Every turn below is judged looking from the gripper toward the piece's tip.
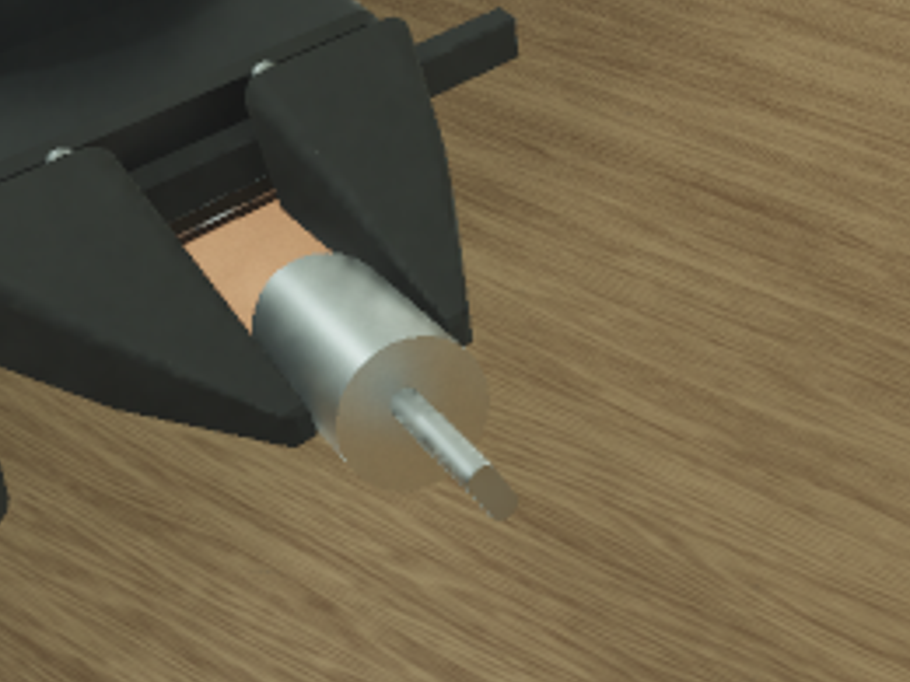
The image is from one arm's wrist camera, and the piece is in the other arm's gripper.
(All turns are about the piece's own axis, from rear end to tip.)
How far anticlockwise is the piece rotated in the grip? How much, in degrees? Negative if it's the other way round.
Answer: -16

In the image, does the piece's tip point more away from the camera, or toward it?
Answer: Toward

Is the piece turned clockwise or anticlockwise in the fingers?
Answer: Clockwise
